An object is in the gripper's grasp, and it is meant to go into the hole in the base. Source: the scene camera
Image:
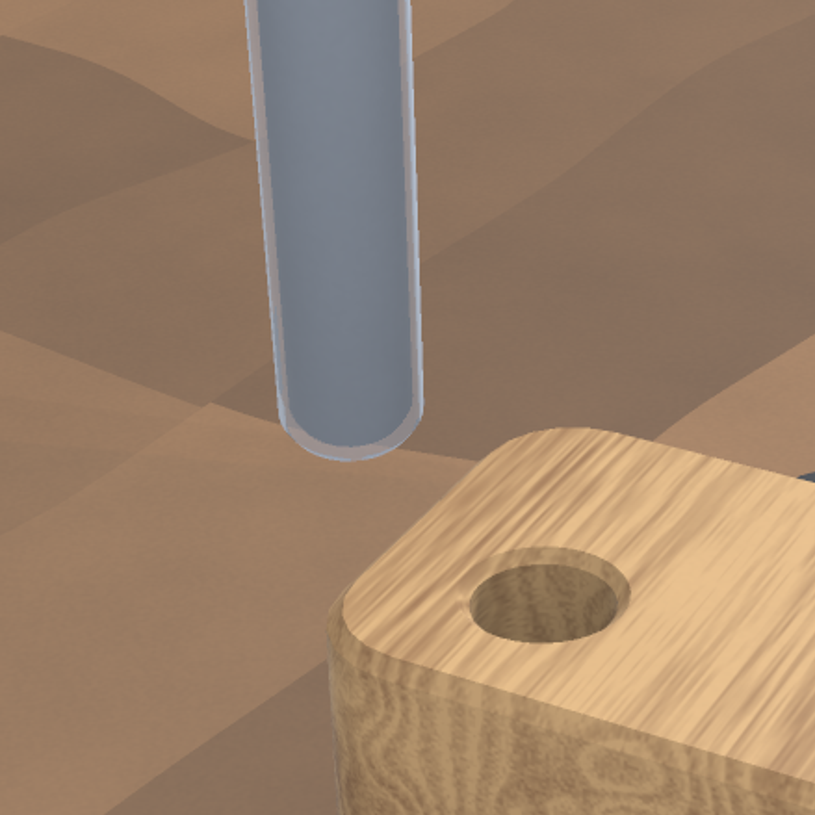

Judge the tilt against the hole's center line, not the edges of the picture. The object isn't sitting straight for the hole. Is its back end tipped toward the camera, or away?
Toward
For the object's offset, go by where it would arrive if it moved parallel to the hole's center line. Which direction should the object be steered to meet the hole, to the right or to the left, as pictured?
It should be steered to the right.
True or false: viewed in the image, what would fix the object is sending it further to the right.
True
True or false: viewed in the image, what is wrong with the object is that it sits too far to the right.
False
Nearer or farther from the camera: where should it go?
farther
